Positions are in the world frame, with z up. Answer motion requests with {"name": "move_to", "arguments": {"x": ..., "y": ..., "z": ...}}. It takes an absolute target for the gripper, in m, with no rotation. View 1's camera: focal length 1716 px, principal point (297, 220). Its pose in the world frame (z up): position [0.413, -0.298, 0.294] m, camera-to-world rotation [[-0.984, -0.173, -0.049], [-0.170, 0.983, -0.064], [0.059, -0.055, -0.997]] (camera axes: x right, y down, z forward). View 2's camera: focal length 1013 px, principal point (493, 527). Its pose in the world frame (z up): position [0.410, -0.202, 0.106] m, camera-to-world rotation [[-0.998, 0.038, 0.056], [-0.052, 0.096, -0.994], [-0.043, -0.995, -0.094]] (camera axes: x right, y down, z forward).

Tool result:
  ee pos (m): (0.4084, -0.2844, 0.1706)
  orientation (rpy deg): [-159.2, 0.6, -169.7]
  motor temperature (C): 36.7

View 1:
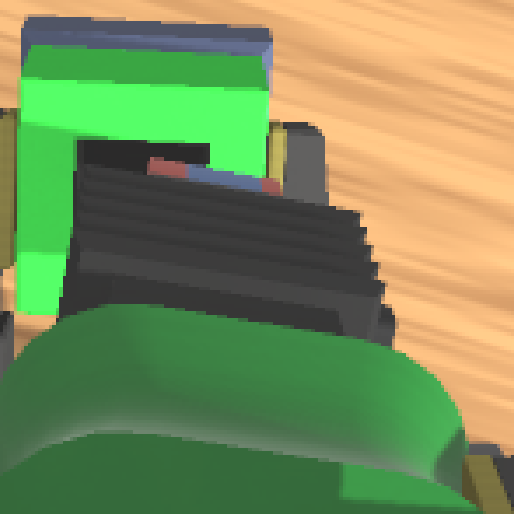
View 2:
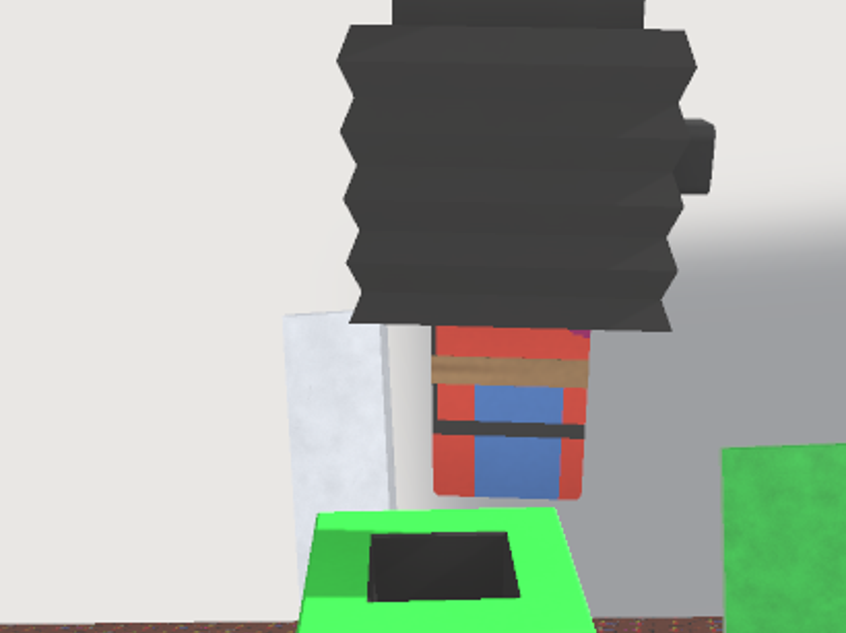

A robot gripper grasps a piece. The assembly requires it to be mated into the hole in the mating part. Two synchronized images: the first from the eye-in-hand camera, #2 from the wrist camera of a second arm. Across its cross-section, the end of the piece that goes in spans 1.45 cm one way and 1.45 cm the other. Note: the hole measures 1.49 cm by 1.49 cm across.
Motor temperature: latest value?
36.7 C
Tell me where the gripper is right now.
(0.4084, -0.2844, 0.1706)
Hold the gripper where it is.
{"name": "move_to", "arguments": {"x": 0.4084, "y": -0.2844, "z": 0.1706}}
